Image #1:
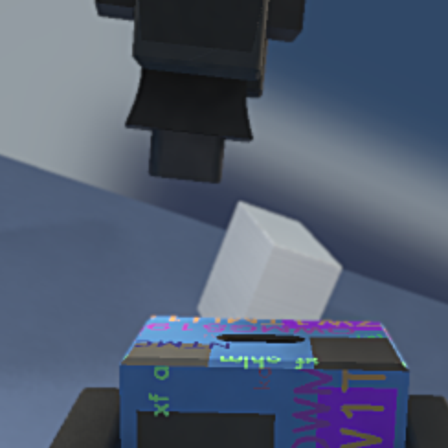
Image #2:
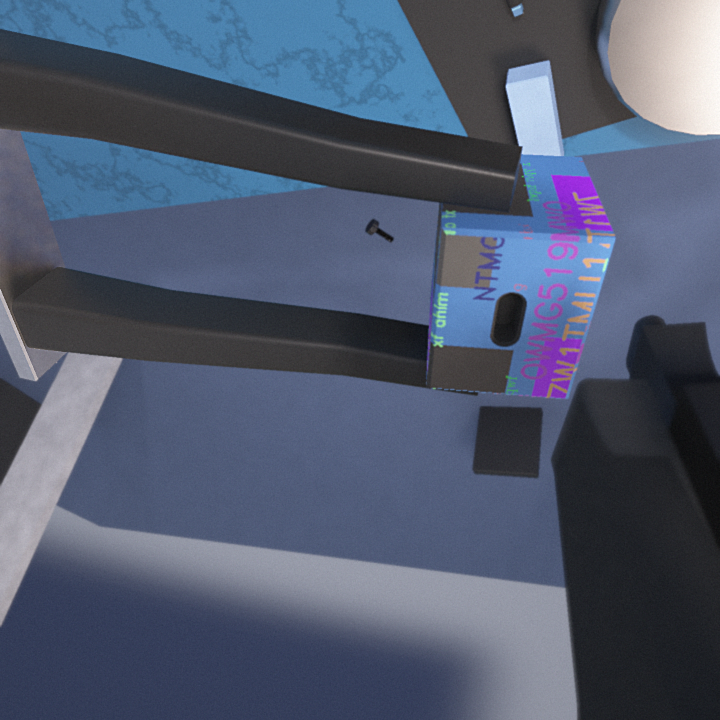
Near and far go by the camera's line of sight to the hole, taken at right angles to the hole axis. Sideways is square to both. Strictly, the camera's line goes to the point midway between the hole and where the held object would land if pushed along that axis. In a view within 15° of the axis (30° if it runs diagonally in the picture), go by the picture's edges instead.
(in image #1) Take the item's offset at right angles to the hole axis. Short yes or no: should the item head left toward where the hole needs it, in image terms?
No
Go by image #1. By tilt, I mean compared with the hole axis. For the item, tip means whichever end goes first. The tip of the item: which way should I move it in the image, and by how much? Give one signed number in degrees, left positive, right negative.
-5°
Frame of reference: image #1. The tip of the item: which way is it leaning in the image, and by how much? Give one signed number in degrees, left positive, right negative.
5°
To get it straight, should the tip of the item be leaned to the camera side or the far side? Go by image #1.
Lean it 5° to the far side.
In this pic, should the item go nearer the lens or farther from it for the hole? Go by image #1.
Nearer
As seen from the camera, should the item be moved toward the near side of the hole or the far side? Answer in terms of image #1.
near
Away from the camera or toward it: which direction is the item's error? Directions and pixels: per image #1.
Away from the camera.
